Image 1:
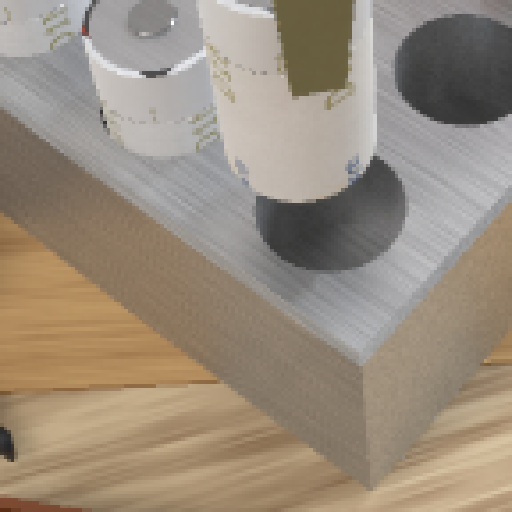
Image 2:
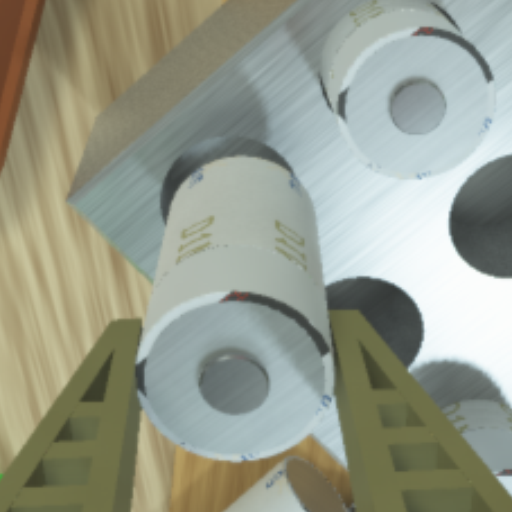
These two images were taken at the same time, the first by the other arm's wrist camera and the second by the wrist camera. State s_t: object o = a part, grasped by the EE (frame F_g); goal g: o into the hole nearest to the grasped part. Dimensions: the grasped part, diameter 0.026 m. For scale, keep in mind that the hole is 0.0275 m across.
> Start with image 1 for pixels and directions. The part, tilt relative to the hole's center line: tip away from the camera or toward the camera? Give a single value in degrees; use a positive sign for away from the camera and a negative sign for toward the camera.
+2
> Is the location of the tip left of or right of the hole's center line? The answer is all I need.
Left
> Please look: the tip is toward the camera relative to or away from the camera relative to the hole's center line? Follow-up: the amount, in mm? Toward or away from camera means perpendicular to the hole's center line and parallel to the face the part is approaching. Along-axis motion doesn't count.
Away, 2 mm
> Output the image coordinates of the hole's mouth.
(330, 206)
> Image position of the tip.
(300, 138)
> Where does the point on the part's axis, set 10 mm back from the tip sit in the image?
(296, 104)
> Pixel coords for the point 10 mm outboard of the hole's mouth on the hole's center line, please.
(327, 175)
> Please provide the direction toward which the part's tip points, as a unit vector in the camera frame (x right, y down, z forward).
[0.01, 0.54, 0.84]
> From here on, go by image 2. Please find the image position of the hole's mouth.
(230, 202)
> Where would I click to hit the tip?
(242, 225)
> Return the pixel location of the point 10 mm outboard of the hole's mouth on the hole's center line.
(231, 223)
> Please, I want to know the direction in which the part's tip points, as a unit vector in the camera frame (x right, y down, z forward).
[0.02, -0.41, 0.91]
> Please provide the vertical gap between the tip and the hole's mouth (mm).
20 mm
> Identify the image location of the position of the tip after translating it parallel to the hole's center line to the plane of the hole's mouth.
(240, 184)
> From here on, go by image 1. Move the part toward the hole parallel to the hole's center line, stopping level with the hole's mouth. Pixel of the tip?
(307, 201)
